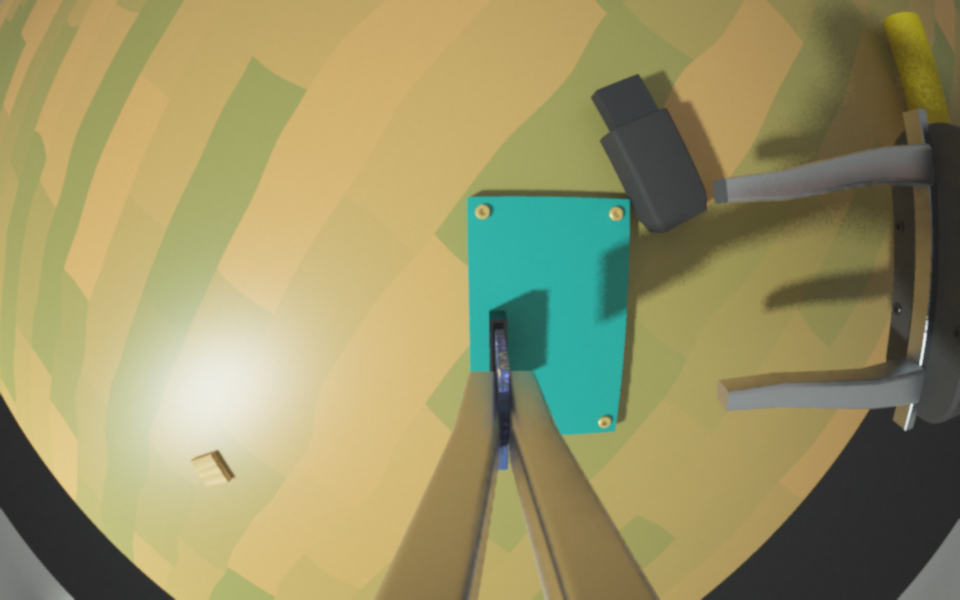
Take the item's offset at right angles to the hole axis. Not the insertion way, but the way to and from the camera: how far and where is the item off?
3.5 mm too close to the camera

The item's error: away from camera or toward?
Toward the camera.
